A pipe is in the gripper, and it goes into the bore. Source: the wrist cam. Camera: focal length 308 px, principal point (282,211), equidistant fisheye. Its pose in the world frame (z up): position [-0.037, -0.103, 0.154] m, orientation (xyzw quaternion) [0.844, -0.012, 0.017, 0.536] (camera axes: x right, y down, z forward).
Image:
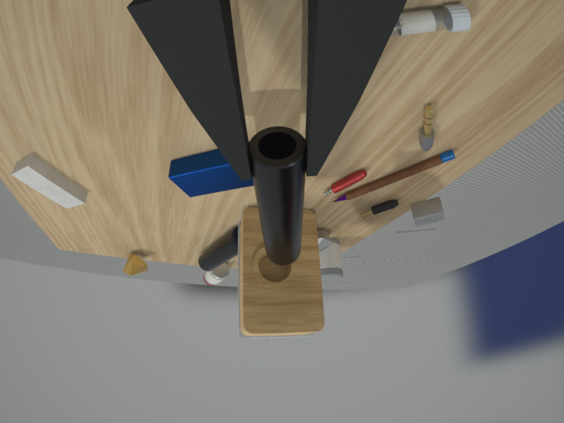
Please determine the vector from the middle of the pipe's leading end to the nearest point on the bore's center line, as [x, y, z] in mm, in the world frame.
[0.7, -0.1, 2.9]
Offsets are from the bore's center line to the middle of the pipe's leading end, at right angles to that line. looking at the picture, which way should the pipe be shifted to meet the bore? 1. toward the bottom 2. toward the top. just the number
1
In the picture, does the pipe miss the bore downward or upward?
It misses upward in the picture.
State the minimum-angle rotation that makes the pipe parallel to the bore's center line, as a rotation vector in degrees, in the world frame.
[6, -1, -12]
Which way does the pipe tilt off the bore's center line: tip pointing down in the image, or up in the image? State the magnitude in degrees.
5.6° down
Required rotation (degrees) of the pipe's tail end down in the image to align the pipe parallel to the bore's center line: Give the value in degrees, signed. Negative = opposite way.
5.6
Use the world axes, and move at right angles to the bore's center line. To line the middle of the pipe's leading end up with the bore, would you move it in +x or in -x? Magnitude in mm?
0.7 mm +x
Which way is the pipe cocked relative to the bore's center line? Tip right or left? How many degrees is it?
12.5° right
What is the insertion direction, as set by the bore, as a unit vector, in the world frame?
[-0.19, -0.98, 0.00]
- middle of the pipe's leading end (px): (283,249)
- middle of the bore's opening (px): (275,265)
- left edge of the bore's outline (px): (258,265)
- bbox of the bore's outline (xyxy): [258, 250, 291, 282]
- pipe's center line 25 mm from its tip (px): (282,236)
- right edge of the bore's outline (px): (291,266)
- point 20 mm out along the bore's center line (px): (278,260)
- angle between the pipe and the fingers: 0.0°
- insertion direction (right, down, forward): [-0.19, 0.43, 0.88]
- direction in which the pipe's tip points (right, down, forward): [0.03, 0.52, 0.85]
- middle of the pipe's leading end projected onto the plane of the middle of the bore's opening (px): (274,263)
